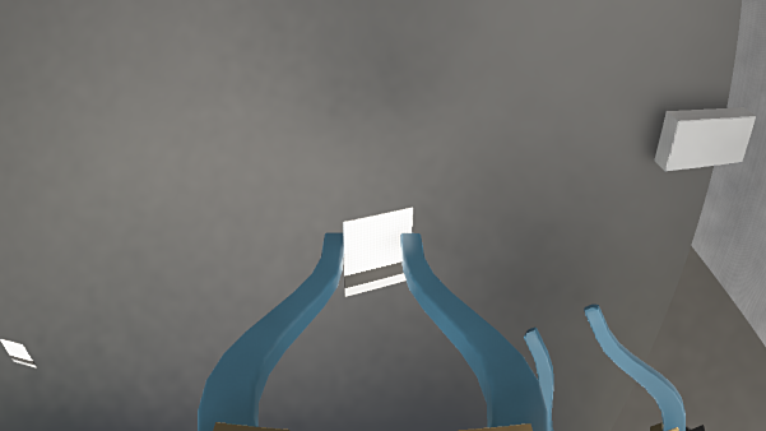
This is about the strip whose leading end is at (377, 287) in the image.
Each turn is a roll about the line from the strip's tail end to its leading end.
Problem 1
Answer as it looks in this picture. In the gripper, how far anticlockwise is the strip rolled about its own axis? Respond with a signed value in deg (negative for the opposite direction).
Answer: 25
